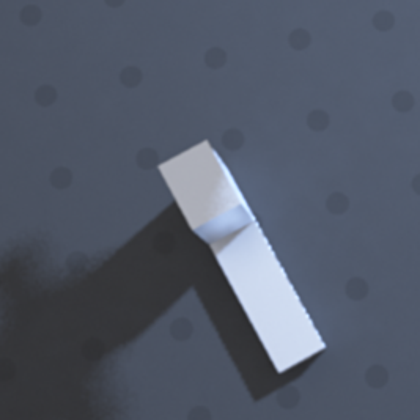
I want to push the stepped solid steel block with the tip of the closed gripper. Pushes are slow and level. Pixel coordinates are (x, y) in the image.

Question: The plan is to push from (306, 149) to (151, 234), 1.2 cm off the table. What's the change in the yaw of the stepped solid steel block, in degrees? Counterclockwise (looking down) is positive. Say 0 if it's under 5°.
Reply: 48
